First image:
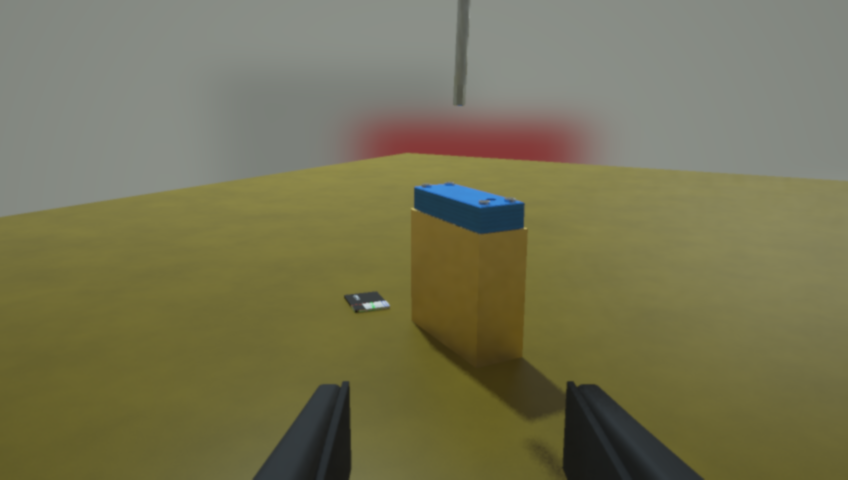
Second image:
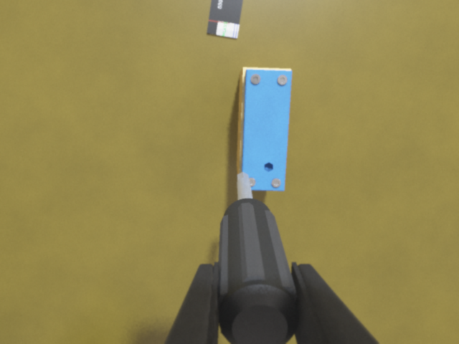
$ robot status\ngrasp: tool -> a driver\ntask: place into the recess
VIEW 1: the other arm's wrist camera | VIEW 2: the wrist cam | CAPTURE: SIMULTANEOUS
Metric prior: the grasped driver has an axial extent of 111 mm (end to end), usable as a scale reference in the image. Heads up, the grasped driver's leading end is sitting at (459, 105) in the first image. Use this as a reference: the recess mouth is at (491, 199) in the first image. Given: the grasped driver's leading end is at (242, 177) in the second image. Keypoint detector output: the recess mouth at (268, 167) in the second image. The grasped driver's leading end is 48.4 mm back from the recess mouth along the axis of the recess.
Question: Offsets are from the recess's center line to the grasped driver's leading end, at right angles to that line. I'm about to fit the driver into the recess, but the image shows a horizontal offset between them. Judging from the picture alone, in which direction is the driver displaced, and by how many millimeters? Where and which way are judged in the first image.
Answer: Left, 17 mm.
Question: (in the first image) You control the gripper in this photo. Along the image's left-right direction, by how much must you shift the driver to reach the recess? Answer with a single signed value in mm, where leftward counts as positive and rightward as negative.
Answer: -17 mm
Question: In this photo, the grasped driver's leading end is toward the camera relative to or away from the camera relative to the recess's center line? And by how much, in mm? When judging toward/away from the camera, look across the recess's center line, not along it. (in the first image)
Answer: Toward, 6 mm
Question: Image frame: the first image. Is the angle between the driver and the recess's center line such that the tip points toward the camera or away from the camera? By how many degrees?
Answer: Away, 3 deg
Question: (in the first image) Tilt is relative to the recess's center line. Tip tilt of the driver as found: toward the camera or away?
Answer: As found, the tip is tilted 3° away from the camera.
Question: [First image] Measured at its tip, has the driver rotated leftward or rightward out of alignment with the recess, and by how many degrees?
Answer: Leftward, 2°
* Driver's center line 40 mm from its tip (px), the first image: (463, 20)
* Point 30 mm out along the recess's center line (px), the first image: (492, 141)
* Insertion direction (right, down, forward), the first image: [0.00, 0.97, 0.24]
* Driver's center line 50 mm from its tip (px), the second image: (247, 217)
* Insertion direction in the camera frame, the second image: [0.00, -0.22, 0.98]
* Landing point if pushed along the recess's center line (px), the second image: (240, 159)
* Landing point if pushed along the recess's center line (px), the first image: (457, 201)
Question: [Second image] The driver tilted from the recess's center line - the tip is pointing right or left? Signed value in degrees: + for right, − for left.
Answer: 0
